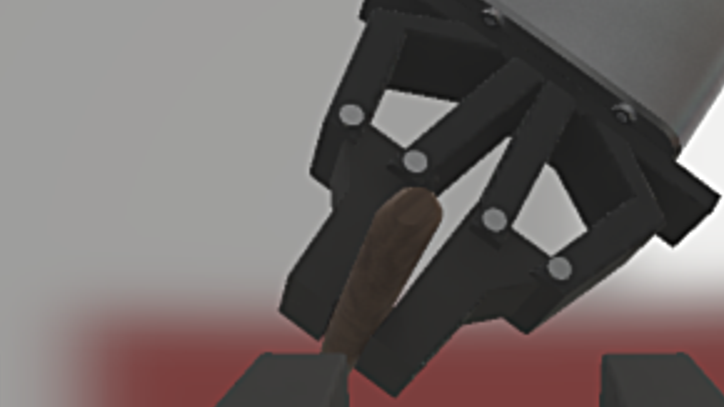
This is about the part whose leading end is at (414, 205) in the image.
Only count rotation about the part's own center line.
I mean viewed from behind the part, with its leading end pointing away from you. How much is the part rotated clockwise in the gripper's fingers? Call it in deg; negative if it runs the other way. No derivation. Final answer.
-9

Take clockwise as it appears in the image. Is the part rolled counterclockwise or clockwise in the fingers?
clockwise

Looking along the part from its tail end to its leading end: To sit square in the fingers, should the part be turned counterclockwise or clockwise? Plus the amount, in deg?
9° clockwise

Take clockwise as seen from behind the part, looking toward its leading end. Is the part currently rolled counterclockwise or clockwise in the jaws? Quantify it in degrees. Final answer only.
9° counterclockwise
